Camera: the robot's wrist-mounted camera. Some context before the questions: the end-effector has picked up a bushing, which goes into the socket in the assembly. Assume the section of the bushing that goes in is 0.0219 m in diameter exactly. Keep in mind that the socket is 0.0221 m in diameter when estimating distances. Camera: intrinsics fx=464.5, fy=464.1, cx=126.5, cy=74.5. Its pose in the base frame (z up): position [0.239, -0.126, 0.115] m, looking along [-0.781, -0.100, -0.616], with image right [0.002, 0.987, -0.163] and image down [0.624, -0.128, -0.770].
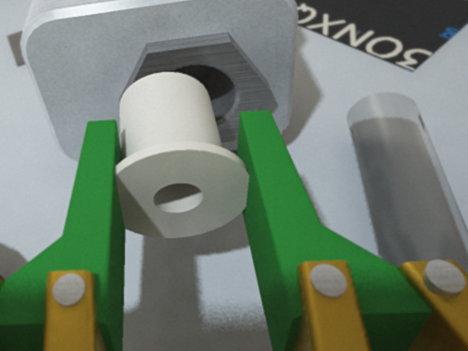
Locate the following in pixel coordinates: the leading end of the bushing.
(164, 106)
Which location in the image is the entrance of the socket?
(194, 100)
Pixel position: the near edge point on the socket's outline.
(190, 67)
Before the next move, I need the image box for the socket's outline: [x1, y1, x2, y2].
[151, 67, 236, 130]
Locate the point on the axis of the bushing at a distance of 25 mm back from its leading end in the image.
(177, 193)
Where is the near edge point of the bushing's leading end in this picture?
(158, 72)
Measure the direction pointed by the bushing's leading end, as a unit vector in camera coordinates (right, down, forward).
[-0.04, -0.65, 0.76]
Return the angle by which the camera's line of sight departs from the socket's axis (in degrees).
42°
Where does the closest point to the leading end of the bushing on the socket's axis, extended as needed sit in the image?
(197, 121)
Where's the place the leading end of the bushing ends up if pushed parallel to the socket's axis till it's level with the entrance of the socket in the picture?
(162, 86)
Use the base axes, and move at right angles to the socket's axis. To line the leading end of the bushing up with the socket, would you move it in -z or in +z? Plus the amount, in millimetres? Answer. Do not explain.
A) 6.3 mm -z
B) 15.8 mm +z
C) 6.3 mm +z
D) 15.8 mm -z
A
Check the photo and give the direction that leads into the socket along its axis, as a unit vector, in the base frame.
[-1.00, 0.00, 0.00]
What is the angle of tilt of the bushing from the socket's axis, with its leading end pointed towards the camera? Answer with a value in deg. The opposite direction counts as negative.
+2
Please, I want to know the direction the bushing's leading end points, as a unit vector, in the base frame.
[-1.00, -0.03, 0.04]
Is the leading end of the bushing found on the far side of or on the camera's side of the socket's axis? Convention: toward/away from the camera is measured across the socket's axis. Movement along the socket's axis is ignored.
Camera's side
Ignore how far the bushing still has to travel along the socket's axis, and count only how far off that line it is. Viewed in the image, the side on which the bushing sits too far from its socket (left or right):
Left
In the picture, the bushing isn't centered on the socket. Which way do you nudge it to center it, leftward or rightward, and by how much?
Rightward, 7.5 mm
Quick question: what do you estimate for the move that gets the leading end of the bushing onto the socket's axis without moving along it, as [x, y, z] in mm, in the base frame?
[0.0, 7.5, -6.3]
